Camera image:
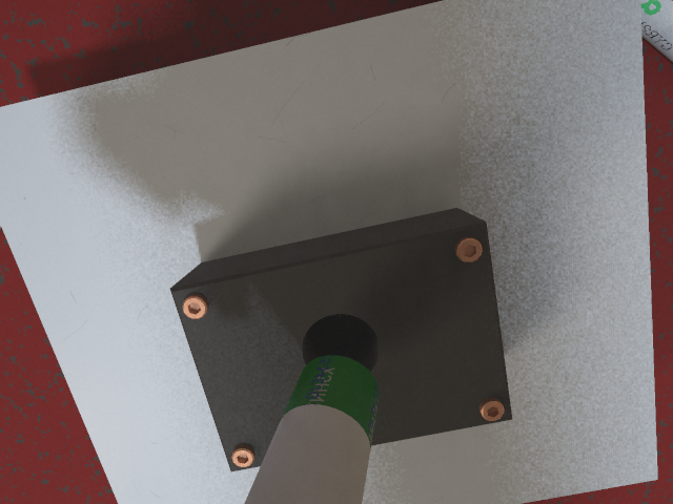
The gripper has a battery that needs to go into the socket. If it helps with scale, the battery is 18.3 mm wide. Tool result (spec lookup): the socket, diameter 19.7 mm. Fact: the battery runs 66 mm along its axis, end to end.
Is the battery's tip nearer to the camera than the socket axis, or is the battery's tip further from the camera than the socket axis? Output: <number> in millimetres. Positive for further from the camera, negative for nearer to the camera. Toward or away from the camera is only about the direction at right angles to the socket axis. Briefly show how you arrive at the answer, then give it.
Tip at x=339, y=387, socket at x=340, y=350
Gap along the axis ≈ 12.8 mm
Pushed straight in, it lands at x=338, y=359
Its miss has a component of 9.5 px further from the camera
Scale that way ≈ 3.56 px/mm
Offset = 9.5 / 3.56 = 2.7 mm
Answer: 2.7

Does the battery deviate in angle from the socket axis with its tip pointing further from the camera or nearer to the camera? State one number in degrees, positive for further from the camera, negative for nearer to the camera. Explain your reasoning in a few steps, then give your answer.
Tip at x=339, y=387
20 mm back along its center line: x=316, y=462
If it were straight, that would be at x=339, y=450
The difference has a component of 14.7 px further from the camera
At about 4.71 px/mm, that's 14.7 / 4.71 = 3.1 mm
Its rear end leans asin(3.1 / 20) = 9° that way, so its tip points nearer to the camera
Answer: -9

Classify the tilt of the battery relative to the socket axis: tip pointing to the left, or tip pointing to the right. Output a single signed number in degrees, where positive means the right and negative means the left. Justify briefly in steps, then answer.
Tip at x=339, y=387
20 mm back along its center line: x=316, y=462
If it were straight, that would be at x=339, y=450
The difference has a component of 23.2 px to the left
At about 5.55 px/mm, that's 23.2 / 5.55 = 4.2 mm
Its rear end leans asin(4.2 / 20) = 12° that way, so its tip points to the right
Answer: 12

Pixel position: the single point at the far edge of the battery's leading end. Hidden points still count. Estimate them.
x=340, y=418

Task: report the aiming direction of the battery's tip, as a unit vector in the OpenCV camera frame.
[0.21, -0.39, 0.90]

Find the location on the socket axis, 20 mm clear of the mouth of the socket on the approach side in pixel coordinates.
x=341, y=395
